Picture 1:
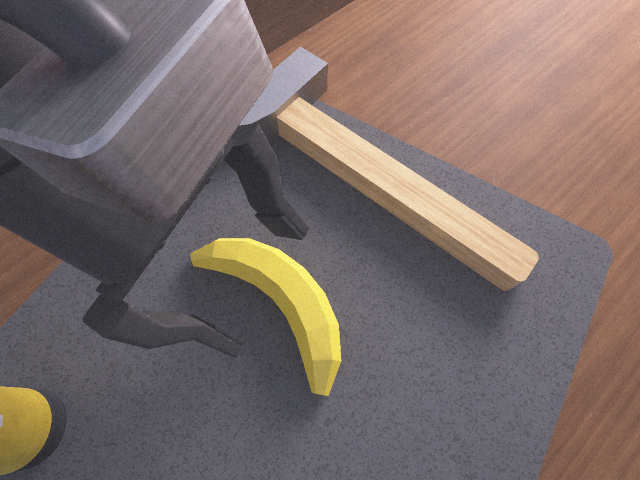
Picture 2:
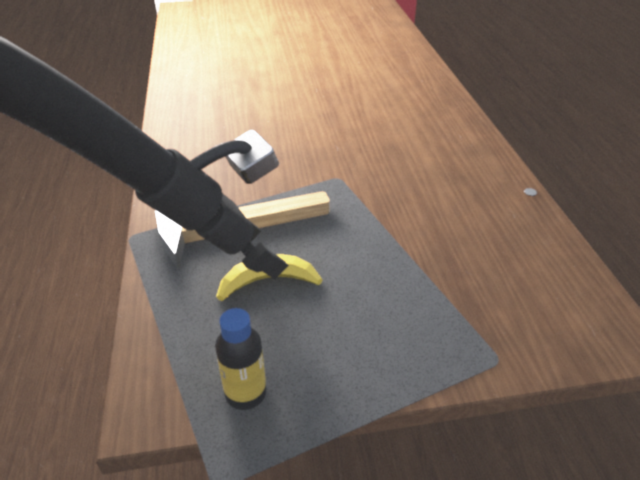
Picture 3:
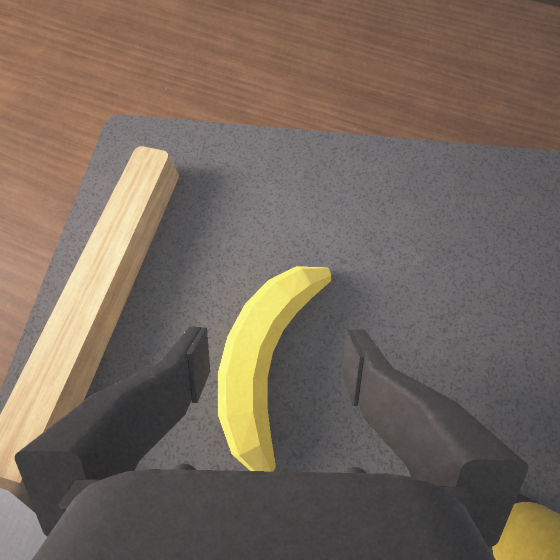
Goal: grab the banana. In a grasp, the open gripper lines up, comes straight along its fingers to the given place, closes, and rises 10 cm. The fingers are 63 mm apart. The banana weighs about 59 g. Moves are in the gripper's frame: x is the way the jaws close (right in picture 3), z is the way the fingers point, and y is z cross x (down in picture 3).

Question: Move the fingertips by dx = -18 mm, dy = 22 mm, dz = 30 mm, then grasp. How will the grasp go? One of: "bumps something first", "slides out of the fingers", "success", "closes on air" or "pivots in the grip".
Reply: success

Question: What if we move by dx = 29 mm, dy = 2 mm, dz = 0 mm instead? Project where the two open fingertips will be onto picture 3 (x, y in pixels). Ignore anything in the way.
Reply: (269, 354) and (404, 357)
